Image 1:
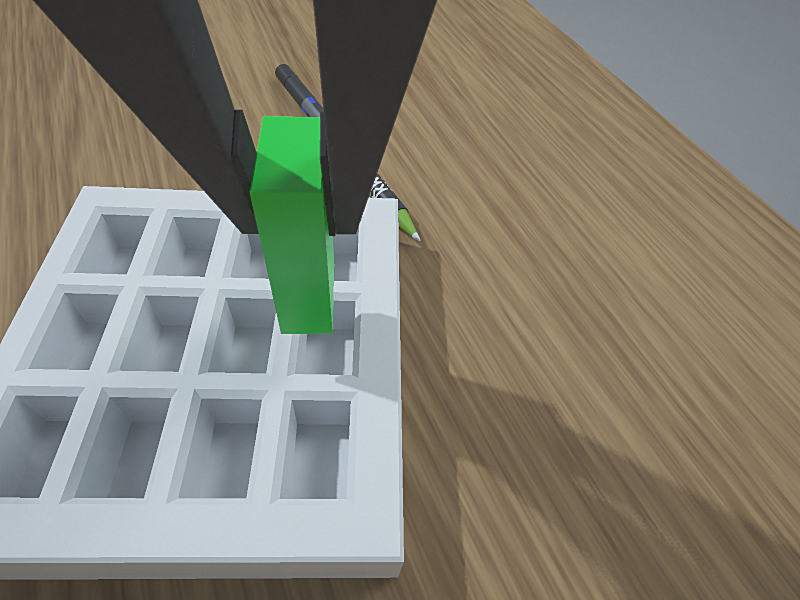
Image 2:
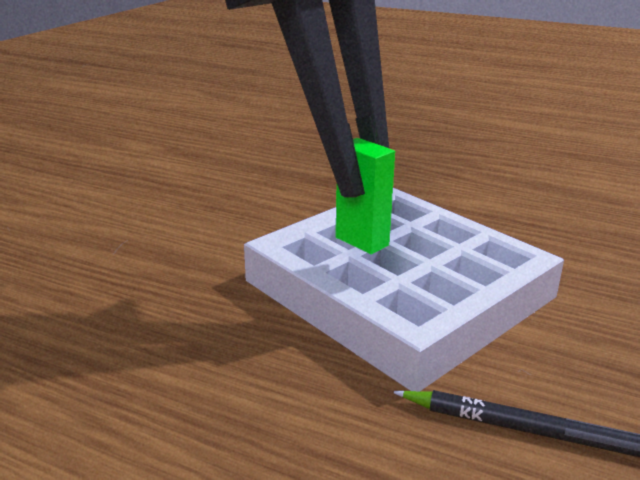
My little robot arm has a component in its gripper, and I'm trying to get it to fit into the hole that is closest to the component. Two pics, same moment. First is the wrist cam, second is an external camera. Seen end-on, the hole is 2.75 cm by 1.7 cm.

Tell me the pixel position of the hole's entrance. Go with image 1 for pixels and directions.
[326, 332]

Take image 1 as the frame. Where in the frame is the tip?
[309, 298]

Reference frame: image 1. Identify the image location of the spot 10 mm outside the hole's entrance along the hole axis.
[324, 313]

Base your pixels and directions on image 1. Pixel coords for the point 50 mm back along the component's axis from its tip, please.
[290, 153]

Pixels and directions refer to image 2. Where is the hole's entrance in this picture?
[355, 274]

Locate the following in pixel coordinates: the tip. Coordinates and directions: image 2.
[362, 241]

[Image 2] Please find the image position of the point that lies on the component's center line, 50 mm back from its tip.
[365, 148]

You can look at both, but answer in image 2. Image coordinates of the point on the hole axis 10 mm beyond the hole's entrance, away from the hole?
[355, 257]

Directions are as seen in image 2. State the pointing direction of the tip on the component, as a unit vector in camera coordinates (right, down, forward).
[-0.01, 0.88, 0.47]

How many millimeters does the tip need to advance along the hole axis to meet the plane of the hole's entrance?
17 mm

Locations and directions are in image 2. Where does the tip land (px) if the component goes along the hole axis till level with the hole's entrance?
[361, 271]

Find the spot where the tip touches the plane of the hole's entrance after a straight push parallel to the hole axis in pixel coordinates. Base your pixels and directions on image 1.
[313, 331]

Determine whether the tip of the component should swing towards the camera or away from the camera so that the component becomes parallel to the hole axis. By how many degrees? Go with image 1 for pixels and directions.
0°

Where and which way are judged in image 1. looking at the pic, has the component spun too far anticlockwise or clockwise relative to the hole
anticlockwise
